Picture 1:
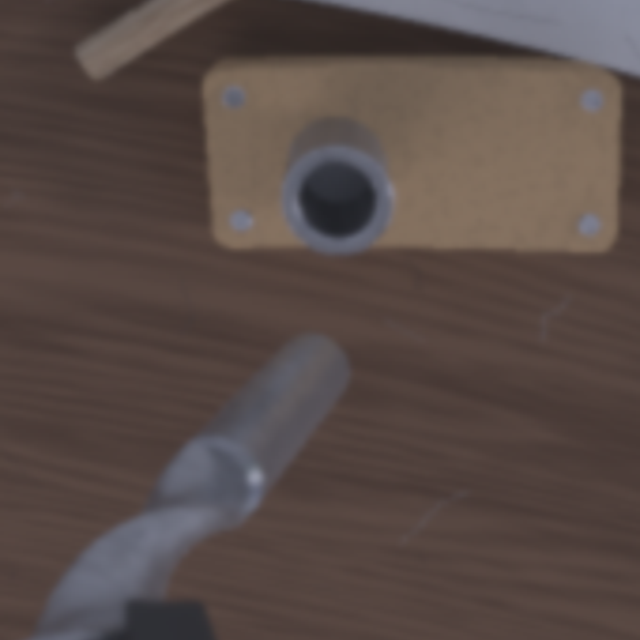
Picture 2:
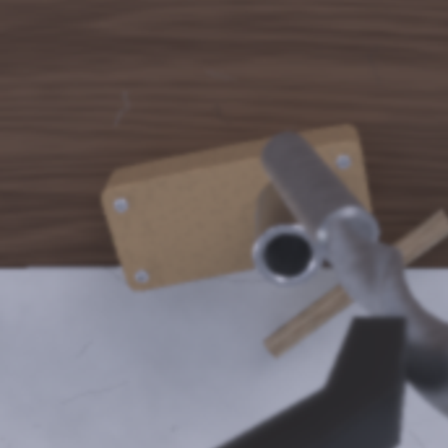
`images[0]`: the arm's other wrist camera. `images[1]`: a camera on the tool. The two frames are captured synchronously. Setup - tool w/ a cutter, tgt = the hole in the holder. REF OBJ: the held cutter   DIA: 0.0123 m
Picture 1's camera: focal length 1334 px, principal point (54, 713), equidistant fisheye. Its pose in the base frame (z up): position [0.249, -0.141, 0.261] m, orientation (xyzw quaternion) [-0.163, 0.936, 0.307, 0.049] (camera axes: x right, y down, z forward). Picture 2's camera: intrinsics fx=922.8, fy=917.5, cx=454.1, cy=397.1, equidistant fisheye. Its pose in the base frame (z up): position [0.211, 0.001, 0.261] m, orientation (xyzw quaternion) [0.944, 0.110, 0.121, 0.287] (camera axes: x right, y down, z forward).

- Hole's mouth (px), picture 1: (337, 201)
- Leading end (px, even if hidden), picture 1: (314, 367)
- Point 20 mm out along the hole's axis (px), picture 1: (338, 230)
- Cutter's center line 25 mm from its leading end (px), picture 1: (272, 416)
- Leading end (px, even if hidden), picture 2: (285, 155)
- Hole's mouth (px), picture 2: (288, 257)
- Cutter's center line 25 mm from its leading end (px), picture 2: (312, 190)
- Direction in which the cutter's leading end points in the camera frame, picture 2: [-0.39, -0.53, 0.75]
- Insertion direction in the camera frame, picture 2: [-0.17, -0.57, 0.81]
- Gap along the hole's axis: 1.3 mm
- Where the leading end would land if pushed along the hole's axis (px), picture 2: (285, 153)
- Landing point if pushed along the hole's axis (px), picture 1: (314, 364)

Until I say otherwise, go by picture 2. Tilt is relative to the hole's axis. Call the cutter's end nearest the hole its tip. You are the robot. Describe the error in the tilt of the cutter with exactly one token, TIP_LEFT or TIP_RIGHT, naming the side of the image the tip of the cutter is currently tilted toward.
TIP_LEFT

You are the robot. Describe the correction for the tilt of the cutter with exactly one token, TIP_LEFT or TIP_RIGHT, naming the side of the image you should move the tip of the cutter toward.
TIP_RIGHT

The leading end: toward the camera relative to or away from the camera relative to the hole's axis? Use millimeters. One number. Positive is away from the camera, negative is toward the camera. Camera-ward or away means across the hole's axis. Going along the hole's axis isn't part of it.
-28.0

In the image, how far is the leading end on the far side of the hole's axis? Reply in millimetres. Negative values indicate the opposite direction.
-28.0

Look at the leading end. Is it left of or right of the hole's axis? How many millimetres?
0.5 mm left

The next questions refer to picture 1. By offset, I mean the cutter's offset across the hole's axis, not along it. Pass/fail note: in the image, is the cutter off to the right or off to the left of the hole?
Off to the left

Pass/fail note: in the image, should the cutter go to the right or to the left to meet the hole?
To the right
